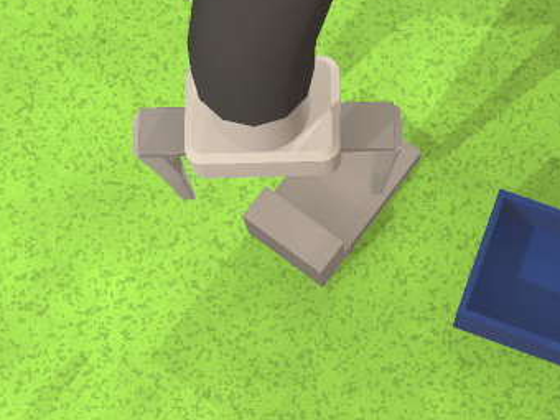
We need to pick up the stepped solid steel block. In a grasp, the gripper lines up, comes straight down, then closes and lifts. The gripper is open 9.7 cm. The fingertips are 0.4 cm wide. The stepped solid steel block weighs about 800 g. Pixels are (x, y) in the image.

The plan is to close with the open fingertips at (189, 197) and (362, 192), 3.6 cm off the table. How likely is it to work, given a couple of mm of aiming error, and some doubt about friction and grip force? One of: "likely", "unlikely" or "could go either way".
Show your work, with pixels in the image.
Way in: clear.
The fingers overlap it by 0.3 cm from their tips.
They meet a corner or a slope.
That's too steep for friction to hold.
Answer: unlikely
